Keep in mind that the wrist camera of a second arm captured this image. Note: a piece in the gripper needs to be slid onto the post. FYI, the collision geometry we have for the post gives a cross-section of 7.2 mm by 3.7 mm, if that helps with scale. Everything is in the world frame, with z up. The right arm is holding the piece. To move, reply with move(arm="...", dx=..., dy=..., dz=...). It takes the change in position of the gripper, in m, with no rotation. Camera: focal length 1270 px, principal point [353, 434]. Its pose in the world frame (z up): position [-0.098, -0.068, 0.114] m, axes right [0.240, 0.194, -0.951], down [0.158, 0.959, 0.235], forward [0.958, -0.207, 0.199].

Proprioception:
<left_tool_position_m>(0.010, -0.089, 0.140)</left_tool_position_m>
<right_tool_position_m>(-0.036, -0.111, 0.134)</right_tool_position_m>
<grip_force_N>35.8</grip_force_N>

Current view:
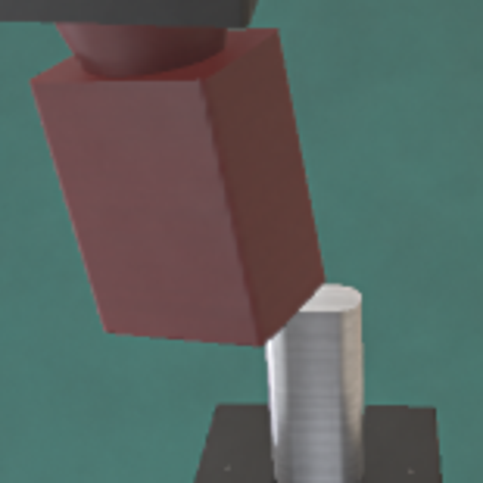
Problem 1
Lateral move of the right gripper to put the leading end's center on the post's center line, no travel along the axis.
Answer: move(arm="right", dx=0.007, dy=-0.005, dz=-0.006)

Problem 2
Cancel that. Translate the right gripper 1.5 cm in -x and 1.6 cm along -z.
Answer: move(arm="right", dx=-0.015, dy=0.000, dz=-0.016)
